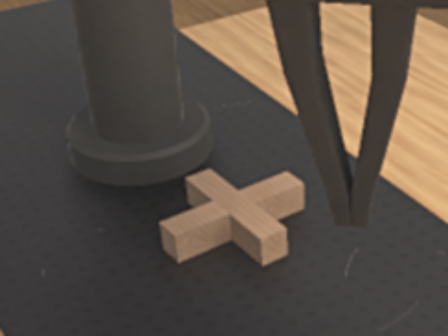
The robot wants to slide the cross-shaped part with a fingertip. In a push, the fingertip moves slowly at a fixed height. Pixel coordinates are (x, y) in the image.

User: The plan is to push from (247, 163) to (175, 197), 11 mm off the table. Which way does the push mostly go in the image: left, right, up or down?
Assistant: left

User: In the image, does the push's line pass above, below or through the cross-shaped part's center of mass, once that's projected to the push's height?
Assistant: Above it

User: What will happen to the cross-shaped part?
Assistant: It slides, and turns counterclockwise by about 40° (seen from above).
